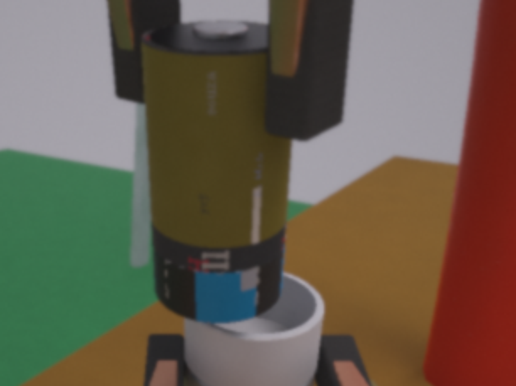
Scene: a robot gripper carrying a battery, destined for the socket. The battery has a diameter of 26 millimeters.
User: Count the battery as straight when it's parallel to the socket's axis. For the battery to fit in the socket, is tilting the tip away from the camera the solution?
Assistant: No
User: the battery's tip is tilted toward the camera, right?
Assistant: no
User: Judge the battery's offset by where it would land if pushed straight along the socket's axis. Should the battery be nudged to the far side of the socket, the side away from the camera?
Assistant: Yes
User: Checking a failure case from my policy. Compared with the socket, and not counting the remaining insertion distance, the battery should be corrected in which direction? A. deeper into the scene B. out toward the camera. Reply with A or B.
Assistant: A
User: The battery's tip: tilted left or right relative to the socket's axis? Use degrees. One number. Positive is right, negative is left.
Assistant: +1.2
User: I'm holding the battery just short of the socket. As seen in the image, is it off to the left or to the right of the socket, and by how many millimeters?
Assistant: To the left, 7.7 mm
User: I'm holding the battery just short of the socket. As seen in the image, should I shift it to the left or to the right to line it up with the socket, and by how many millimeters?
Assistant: To the right, 7.7 mm
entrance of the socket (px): (253, 298)
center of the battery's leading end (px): (217, 286)
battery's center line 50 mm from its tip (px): (220, 34)
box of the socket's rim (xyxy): [192, 269, 316, 334]
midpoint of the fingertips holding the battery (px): (220, 109)
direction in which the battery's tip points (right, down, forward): [0.02, 0.86, 0.50]
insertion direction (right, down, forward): [-0.01, 0.90, 0.44]
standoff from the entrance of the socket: 5.2 mm
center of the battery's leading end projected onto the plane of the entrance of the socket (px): (216, 308)
